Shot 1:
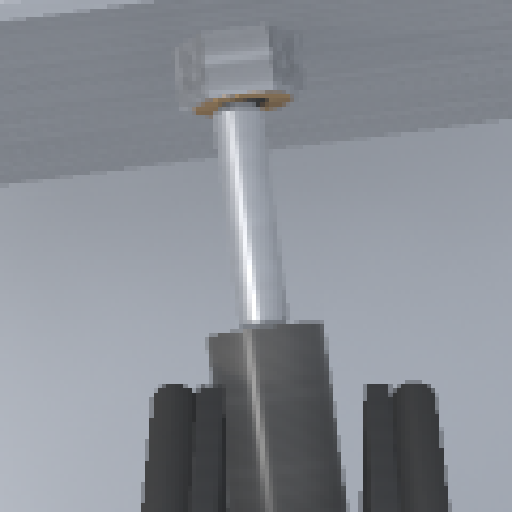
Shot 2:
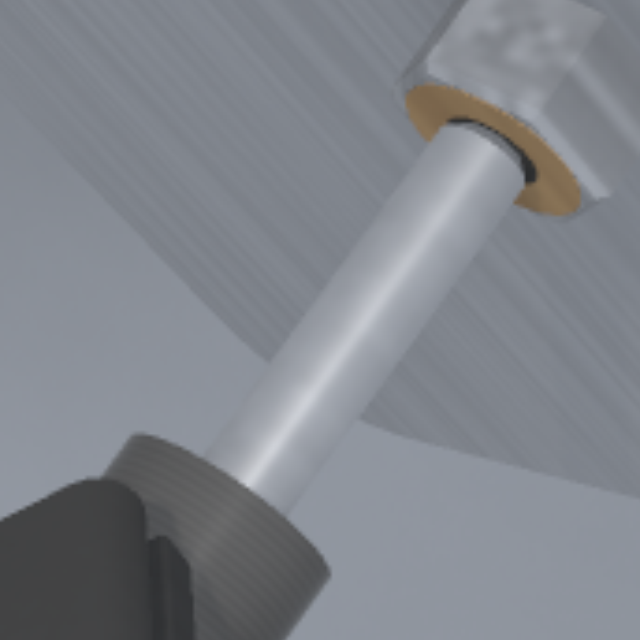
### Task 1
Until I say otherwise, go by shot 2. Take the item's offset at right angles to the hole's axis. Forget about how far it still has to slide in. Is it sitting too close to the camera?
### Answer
Yes
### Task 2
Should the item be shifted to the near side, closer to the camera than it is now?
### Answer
No
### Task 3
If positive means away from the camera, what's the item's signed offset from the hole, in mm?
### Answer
-1 mm
